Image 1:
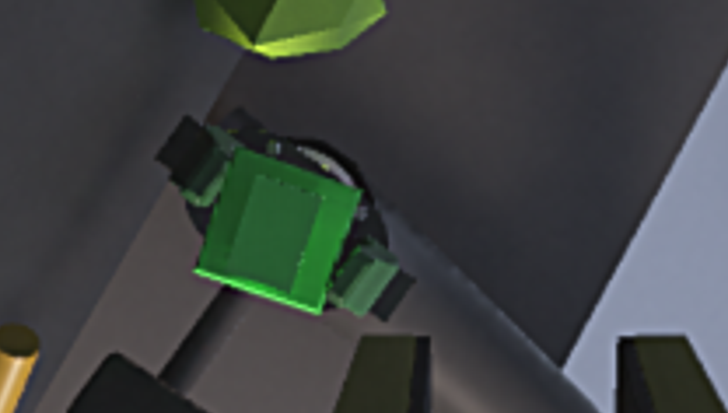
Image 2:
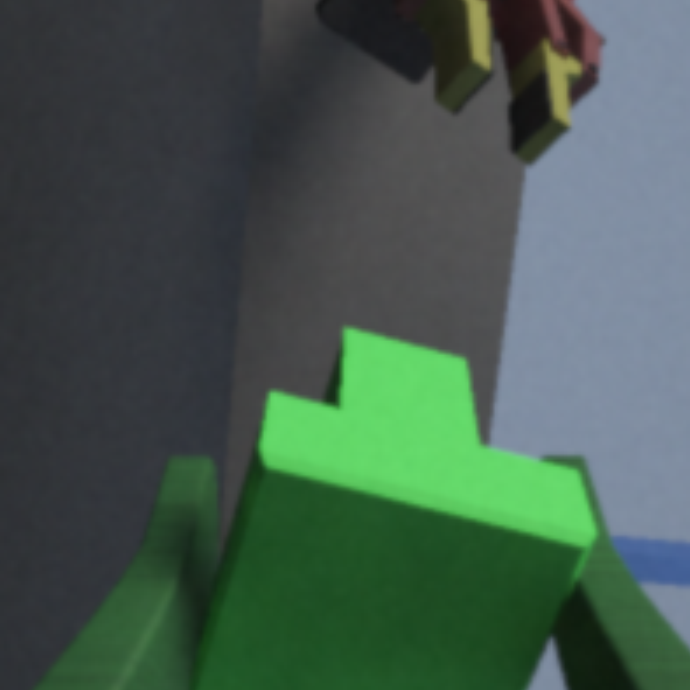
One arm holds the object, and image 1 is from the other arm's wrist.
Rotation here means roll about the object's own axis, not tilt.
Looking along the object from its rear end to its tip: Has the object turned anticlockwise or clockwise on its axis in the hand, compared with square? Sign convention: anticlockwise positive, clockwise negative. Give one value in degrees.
-17
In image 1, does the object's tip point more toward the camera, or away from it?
toward
